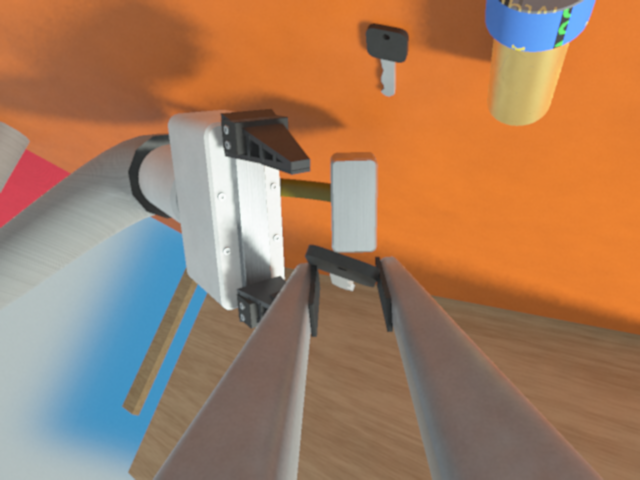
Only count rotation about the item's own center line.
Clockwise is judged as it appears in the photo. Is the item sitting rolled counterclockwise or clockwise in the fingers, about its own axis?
Clockwise
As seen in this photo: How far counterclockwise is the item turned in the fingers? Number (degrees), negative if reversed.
-24
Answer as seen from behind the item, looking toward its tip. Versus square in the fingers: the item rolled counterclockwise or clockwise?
Clockwise
